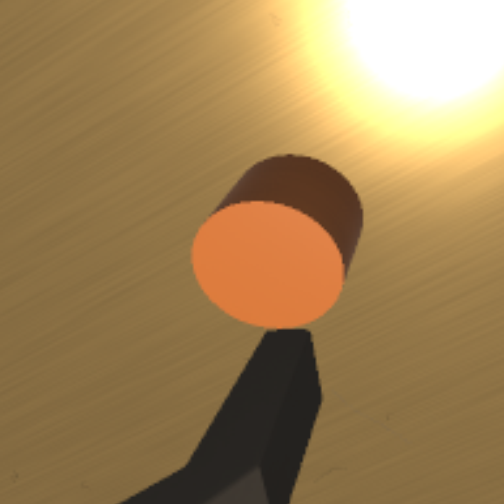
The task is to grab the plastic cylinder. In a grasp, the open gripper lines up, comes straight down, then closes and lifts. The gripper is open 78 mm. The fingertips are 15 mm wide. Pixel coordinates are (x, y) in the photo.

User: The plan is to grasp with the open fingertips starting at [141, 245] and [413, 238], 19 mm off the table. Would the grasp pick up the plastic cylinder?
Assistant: Yes.
